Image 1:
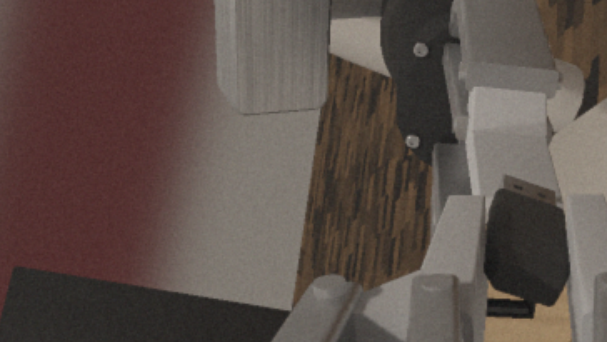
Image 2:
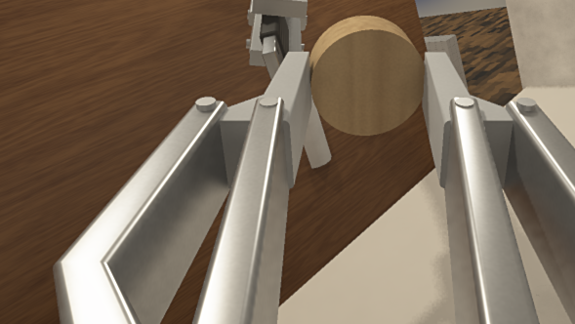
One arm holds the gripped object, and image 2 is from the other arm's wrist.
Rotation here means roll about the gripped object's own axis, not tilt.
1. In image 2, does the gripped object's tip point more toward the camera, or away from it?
toward
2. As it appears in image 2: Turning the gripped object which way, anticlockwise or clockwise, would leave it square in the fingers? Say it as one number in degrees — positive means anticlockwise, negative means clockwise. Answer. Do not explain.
-20
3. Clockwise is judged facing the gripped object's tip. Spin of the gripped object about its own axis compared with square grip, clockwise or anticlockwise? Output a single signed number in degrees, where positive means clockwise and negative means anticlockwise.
-20
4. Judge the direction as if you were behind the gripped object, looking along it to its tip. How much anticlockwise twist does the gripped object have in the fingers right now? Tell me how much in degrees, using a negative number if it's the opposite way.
-20
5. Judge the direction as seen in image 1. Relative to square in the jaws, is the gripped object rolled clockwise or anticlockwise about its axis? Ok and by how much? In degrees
20 deg clockwise
